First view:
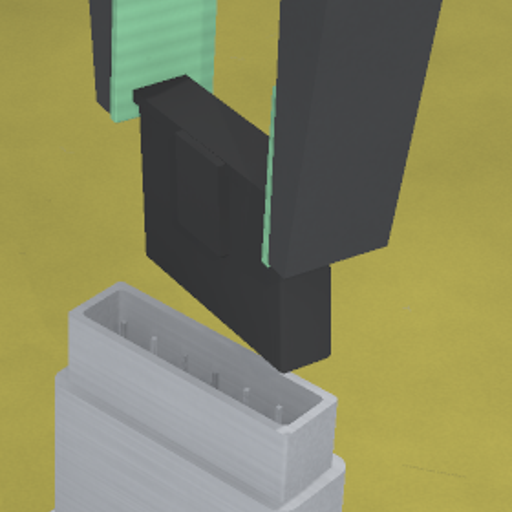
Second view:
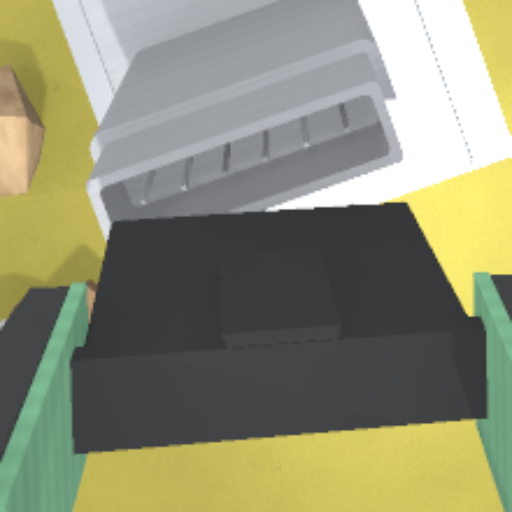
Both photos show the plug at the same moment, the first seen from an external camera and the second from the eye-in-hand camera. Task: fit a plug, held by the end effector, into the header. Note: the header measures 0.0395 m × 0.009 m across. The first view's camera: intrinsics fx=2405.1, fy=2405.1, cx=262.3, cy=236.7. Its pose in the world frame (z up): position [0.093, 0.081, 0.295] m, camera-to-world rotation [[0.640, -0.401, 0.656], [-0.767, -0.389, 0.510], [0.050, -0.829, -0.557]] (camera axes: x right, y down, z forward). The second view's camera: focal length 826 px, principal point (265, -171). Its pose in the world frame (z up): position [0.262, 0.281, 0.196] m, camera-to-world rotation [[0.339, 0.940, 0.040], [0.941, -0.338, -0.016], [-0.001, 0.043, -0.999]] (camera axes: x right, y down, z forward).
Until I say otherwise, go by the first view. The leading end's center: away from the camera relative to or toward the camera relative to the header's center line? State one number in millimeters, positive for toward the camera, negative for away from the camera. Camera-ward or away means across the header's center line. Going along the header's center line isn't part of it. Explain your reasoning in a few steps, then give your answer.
The first view: leading end at (235, 304), header at (200, 355)
The second view: leading end at (262, 242), header at (244, 171)
Let g be the gap along the axis, d the offset away from the first view's camera, and s the offset to the right in the first view
s ≈ 4.7 mm
In the first view it looks 7.6 mm out along the axis: 0.8 g + 0.6 d = 7.6
In the second view it looks 2.9 mm across the axis (right is positive): 0.88 d - 0.47 s = 2.9
Solving: g = 5.1 mm, d = 5.8 mm
Answer: -5.8
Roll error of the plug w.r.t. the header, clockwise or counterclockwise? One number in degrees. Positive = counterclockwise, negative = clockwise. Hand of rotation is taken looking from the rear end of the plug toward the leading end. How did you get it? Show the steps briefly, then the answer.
Across its leading end, its midline runs from (210, 313) to (259, 296)
Matched to the header, that would run from (216, 316) to (253, 292)
So it's rolled about 18° clockwise
Answer: -18
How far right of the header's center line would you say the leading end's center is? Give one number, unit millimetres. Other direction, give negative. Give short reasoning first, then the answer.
Leading end at (235, 304), header at (200, 355)
Gap along the axis ≈ 5.3 mm
Pushed straight in, it lands at (233, 333)
Its miss has a component of 32.1 px right
Scale that way ≈ 6.82 px/mm
Offset = 32.1 / 6.82 = 4.7 mm
Answer: 4.7
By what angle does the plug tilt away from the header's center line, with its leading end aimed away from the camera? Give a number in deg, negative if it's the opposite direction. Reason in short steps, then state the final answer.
Leading end at (235, 304)
20 mm back along its center line: (232, 185)
If it were straight, that would be at (241, 189)
The difference has a component of 4.0 px away from the camera
At about 3.8 px/mm, that's 4.0 / 3.8 = 1.1 mm
Its rear end leans asin(1.1 / 20) = 3° that way, so its leading end points toward the camera
Answer: -3
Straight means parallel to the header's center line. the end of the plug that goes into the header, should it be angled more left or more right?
left
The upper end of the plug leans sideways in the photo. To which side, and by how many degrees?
Left, 4°
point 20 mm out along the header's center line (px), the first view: (205, 241)
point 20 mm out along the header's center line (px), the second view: (240, 252)
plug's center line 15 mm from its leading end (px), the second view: (272, 310)
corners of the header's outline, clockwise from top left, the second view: (97, 188), (370, 92), (392, 153), (120, 249)
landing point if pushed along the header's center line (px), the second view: (262, 221)
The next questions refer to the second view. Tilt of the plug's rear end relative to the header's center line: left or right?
right
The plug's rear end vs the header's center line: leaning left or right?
right
